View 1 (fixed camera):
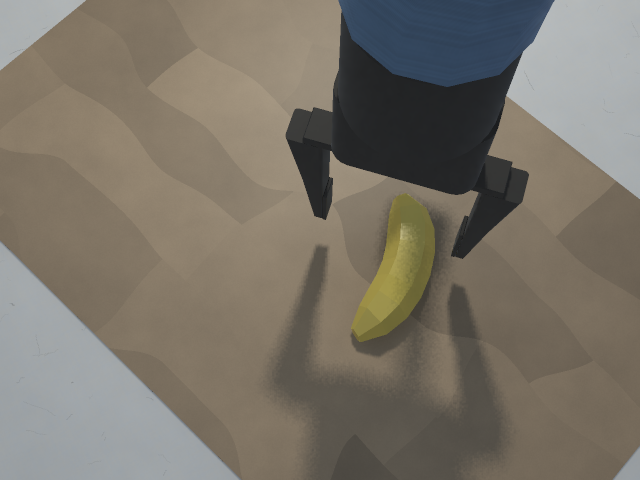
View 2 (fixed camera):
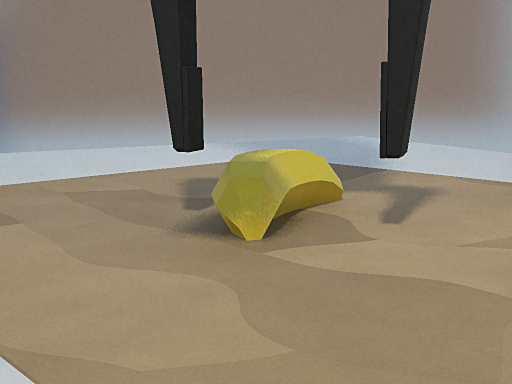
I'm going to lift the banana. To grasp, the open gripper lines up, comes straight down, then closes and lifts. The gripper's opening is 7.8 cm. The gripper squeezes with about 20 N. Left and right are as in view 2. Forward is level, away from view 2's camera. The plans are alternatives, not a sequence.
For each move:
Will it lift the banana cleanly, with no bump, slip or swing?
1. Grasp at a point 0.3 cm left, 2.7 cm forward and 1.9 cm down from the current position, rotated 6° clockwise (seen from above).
Yes
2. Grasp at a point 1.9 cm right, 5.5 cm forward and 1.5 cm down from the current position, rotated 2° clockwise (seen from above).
No
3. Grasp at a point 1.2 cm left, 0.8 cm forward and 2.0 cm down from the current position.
Yes
